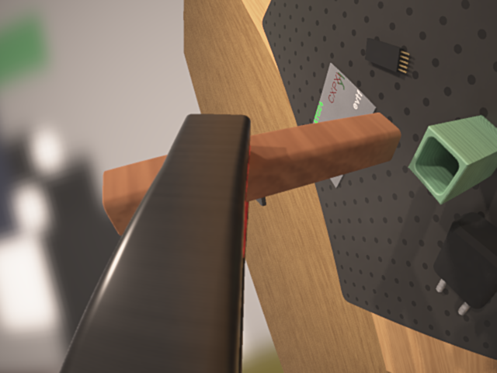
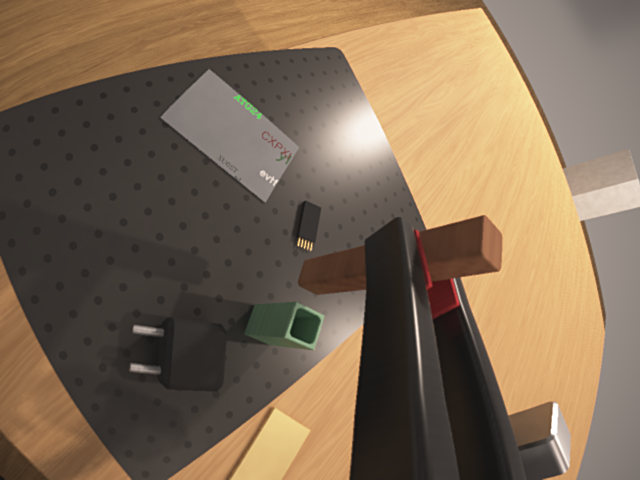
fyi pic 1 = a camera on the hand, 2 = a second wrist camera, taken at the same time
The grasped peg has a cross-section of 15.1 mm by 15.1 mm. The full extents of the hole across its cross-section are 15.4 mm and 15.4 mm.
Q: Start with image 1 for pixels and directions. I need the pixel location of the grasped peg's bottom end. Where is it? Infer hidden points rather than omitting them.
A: (384, 136)
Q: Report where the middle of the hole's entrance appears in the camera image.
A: (435, 166)
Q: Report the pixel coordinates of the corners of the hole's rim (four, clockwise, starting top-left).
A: (429, 134), (461, 165), (439, 197), (412, 167)
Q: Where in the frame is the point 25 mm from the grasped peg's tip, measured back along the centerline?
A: (333, 148)
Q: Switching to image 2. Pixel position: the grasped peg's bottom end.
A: (311, 277)
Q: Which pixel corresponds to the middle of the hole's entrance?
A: (305, 326)
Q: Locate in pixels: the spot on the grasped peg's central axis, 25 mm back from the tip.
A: (344, 271)
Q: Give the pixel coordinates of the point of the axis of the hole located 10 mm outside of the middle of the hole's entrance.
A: (317, 326)
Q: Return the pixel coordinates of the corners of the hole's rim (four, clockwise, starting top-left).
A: (298, 306), (321, 317), (312, 345), (288, 335)
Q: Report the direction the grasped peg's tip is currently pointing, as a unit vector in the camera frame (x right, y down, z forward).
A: [-0.60, 0.18, 0.78]
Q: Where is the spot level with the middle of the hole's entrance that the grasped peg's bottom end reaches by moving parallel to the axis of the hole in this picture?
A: (310, 277)
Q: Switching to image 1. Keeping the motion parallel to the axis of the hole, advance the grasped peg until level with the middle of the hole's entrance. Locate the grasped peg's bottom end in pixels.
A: (386, 136)
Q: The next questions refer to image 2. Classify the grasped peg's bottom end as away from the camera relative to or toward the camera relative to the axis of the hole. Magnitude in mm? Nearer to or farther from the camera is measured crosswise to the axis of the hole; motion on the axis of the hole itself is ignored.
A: 5 mm away
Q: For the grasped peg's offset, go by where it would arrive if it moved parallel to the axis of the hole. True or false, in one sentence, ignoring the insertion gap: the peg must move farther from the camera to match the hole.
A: False, it must not move farther from the camera.
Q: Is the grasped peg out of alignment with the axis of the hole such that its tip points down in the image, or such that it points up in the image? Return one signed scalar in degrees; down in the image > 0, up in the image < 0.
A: 0
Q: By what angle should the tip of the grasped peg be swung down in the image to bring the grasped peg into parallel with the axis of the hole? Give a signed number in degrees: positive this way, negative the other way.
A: 0
